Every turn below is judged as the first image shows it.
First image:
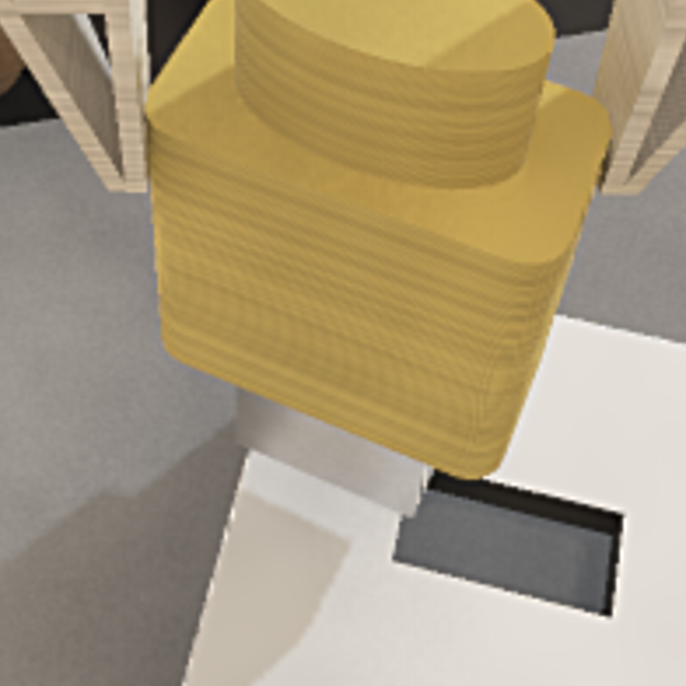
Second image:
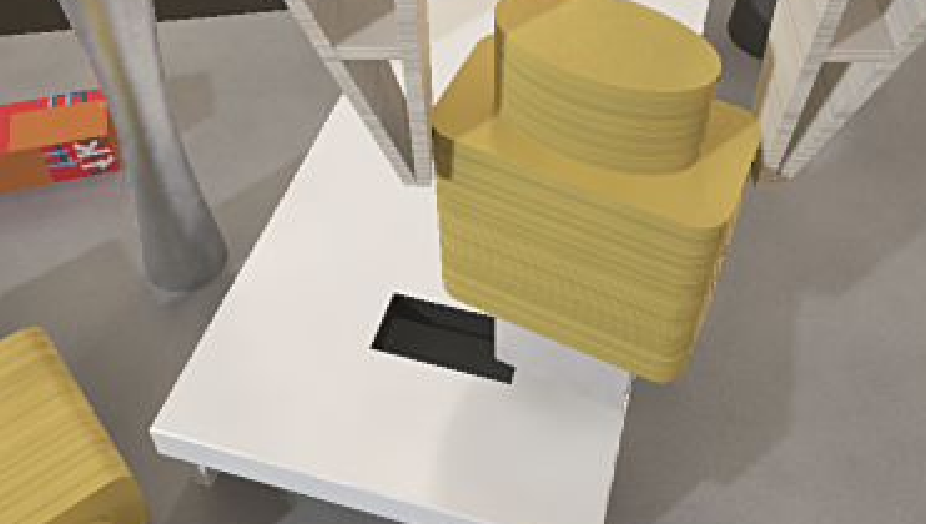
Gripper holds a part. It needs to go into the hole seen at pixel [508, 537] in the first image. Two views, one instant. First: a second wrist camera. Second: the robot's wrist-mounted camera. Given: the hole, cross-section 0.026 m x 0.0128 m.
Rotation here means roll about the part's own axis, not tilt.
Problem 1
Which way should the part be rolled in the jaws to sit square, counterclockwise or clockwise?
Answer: Counterclockwise
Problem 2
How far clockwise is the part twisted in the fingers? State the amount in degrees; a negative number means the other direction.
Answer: +25
